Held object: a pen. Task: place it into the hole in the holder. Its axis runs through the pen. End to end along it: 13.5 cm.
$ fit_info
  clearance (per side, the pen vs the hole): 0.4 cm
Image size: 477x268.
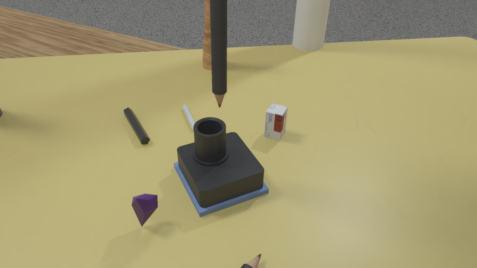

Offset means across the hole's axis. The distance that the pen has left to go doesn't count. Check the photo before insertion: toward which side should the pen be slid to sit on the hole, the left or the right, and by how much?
The left, 8 mm

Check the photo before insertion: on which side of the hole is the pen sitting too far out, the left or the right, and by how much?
The right, 8 mm

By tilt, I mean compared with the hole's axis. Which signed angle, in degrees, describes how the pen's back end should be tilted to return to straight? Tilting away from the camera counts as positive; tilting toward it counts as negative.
+2°

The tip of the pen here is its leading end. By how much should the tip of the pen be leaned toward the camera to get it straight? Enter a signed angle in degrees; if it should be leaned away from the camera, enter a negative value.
2°
